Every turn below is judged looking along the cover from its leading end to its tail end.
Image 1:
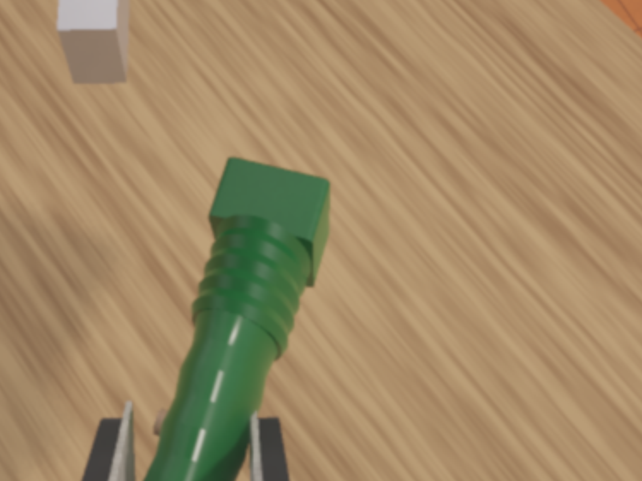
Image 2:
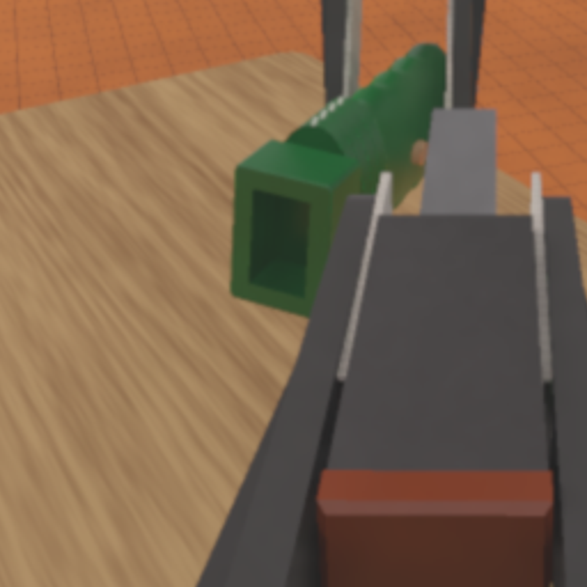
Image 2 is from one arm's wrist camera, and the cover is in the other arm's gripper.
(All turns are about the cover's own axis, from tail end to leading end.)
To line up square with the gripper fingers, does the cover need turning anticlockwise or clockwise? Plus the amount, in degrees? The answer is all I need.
6° anticlockwise
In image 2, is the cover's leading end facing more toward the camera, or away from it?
Toward
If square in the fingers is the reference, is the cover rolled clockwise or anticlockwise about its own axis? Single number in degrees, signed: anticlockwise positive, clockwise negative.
-6
